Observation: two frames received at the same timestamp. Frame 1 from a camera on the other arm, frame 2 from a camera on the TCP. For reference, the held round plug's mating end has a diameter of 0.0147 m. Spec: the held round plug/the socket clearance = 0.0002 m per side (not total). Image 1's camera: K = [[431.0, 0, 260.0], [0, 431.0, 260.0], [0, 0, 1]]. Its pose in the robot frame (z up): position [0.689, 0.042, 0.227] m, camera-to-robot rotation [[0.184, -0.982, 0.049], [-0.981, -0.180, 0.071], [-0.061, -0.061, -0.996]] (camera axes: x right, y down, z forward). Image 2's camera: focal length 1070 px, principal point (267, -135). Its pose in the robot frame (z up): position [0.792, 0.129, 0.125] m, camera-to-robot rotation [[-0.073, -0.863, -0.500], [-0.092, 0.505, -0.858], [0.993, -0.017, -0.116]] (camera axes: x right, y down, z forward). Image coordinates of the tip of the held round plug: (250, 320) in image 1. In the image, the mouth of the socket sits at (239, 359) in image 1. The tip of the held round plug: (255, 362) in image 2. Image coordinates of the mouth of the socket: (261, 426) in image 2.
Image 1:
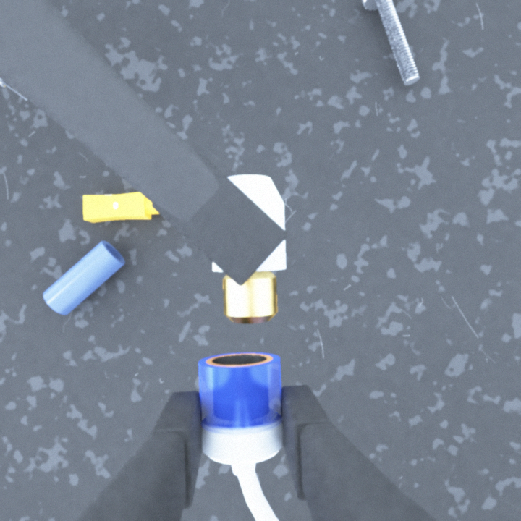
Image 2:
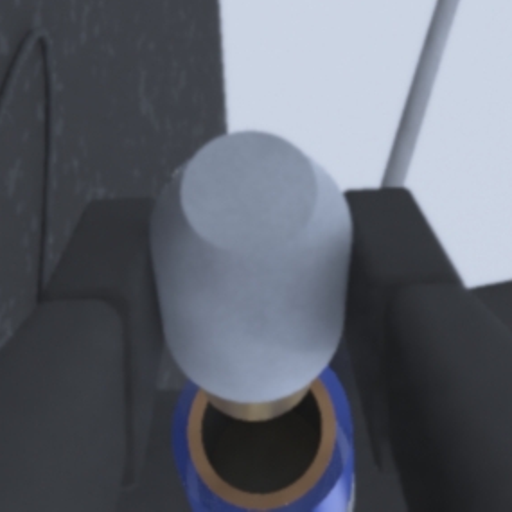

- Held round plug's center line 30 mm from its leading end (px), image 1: (247, 211)
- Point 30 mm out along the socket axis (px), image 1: (235, 250)
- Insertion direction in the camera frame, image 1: [0.04, 1.00, -0.04]
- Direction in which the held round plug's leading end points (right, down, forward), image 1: [0.03, 1.00, 0.02]
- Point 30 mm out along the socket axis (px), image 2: (241, 319)
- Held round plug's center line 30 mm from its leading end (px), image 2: (250, 235)
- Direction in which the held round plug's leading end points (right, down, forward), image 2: [0.01, 0.74, 0.68]
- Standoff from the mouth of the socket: 10.5 mm
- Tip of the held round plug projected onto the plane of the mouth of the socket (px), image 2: (261, 396)
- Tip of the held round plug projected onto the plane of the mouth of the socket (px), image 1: (252, 359)
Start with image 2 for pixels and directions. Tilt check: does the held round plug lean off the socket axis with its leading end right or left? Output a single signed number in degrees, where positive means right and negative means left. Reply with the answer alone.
-3.5
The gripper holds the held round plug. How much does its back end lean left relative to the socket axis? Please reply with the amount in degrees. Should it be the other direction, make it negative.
-3.5
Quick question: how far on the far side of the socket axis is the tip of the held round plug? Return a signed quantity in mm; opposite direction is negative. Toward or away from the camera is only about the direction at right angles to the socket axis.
3.5
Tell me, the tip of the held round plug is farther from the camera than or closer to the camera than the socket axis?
Farther
